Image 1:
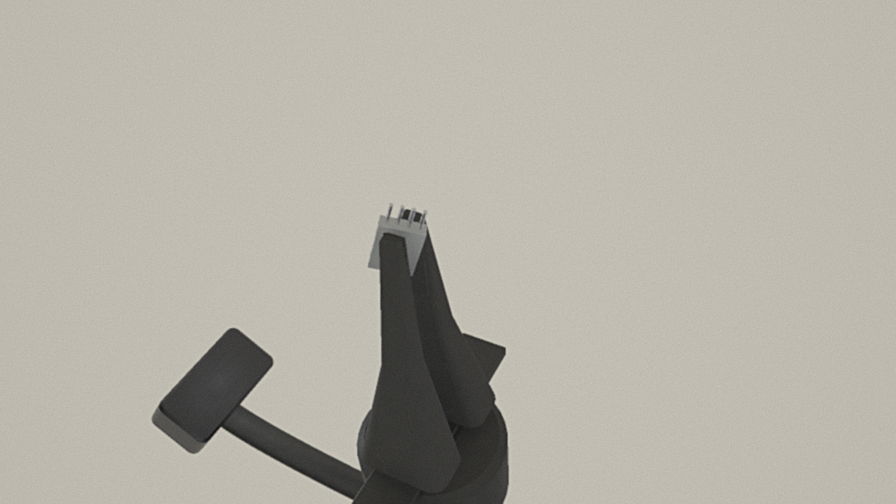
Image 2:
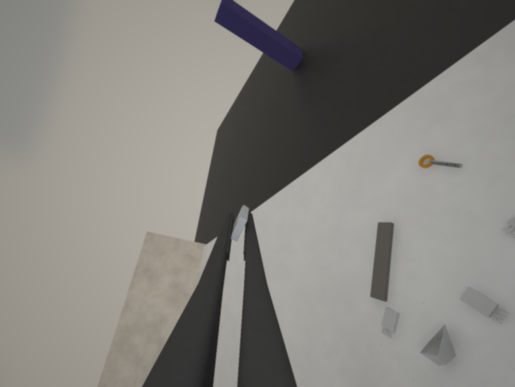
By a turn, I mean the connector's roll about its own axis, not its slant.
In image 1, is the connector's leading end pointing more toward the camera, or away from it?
Toward
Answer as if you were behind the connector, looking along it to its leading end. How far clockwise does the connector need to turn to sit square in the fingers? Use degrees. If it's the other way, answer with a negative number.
-24.8
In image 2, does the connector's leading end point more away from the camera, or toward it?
Away
